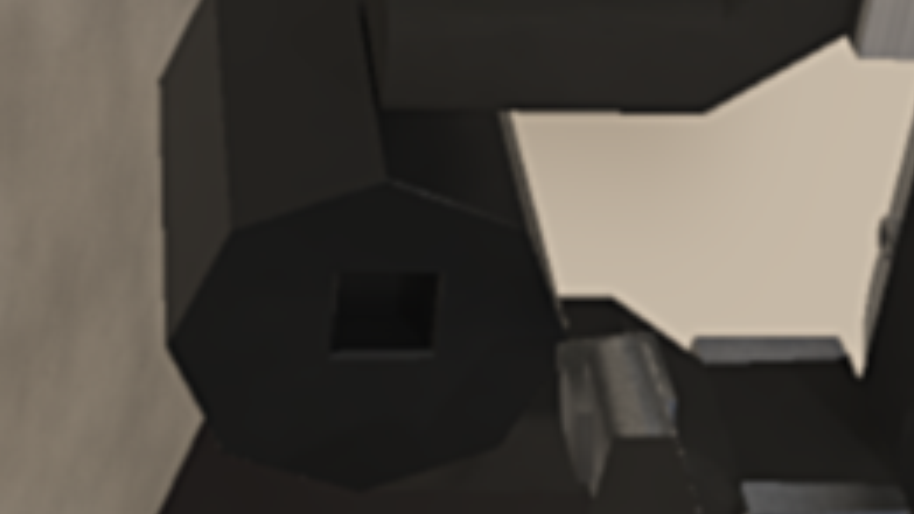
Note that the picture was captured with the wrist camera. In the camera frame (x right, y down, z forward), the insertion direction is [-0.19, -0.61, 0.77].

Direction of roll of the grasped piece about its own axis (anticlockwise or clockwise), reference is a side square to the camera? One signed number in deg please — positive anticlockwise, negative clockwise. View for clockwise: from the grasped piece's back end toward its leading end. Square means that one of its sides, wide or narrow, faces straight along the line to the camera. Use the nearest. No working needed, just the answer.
-11

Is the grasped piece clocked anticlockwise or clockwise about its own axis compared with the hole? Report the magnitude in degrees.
Anticlockwise, 8°

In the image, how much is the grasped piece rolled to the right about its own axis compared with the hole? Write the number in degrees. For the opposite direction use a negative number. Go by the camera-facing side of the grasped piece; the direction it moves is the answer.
-8

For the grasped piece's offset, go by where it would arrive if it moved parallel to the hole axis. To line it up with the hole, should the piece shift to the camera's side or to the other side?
the camera's side

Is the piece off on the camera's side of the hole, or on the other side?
the other side

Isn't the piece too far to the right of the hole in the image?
Yes

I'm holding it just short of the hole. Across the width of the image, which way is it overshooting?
To the right.

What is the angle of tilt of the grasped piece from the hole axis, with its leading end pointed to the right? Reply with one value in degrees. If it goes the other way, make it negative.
0

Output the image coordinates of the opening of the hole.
[385, 316]

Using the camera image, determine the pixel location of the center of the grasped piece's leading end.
[605, 370]

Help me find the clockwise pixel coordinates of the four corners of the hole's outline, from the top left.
[338, 276], [440, 276], [431, 353], [332, 355]

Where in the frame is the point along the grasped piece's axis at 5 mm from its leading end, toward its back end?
[617, 412]

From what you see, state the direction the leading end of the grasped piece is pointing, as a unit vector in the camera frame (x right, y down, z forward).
[-0.20, -0.64, 0.74]

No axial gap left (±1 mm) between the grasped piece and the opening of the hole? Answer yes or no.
No

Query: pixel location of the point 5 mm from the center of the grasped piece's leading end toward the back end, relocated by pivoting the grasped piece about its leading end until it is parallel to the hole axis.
[616, 410]
